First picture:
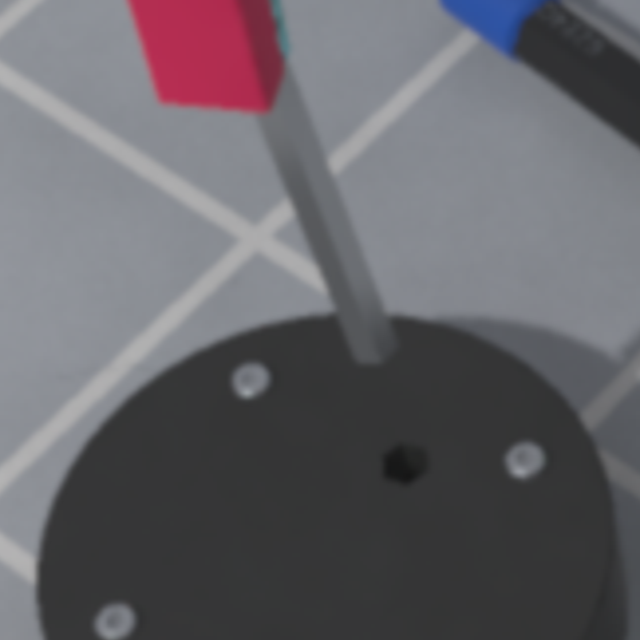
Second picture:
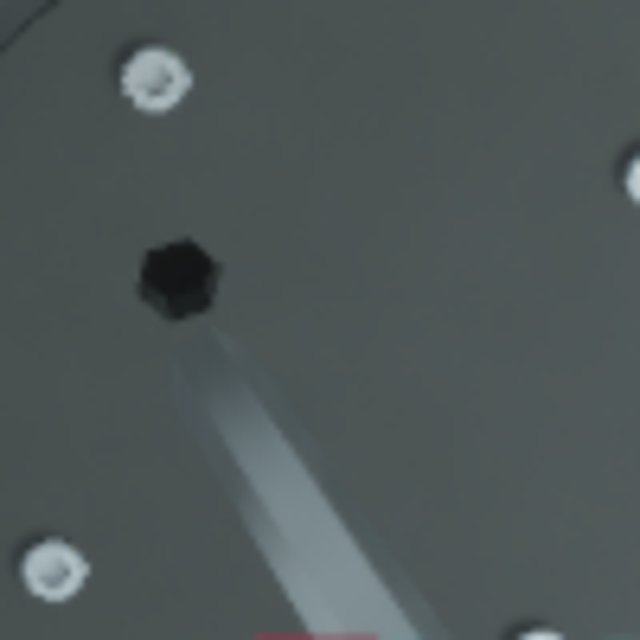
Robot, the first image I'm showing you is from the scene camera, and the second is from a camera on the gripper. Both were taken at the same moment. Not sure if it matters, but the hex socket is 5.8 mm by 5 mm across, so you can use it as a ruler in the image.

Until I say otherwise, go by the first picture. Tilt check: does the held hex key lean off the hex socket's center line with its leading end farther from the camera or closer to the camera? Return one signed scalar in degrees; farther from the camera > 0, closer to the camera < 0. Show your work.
Leading end at (374, 344)
30 mm back along its center line: (314, 195)
If it were straight, that would be at (327, 163)
The difference has a component of 25.7 px closer to the camera
At about 8.12 px/mm, that's 25.7 / 8.12 = 3.2 mm
Its rear end leans asin(3.2 / 30) = 6° that way, so its leading end points farther from the camera
So: 6
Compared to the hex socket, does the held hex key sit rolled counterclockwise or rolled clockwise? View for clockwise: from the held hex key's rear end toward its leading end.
Counterclockwise
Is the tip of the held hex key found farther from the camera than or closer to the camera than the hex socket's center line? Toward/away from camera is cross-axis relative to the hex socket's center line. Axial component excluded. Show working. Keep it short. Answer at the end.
The first picture: leading end at (374, 344), hex socket at (405, 463)
The second picture: leading end at (208, 370), hex socket at (179, 280)
Let g be the gap along the axis, d the offset away from the first picture's camera, and s the offset to the right in the first picture
s ≈ 0.0 mm
In the first picture it looks 12.6 mm out along the axis: 0.57 g + 0.82 d = 12.6
In the second picture it looks 0.7 mm across the axis (right is positive): -0.97 d - 0.24 s = 0.7
Solving: g = 23.1 mm, d = -0.7 mm
So: Closer
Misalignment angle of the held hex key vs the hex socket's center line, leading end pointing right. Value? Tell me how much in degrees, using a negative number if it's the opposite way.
4
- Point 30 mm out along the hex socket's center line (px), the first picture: (363, 300)
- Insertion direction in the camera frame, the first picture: [0.04, 0.57, 0.82]
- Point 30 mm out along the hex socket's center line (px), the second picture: (203, 407)
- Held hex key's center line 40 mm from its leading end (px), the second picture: (354, 597)
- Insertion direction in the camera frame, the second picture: [-0.07, -0.30, 0.95]
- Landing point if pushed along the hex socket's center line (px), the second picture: (189, 276)
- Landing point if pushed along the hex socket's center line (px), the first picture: (406, 468)
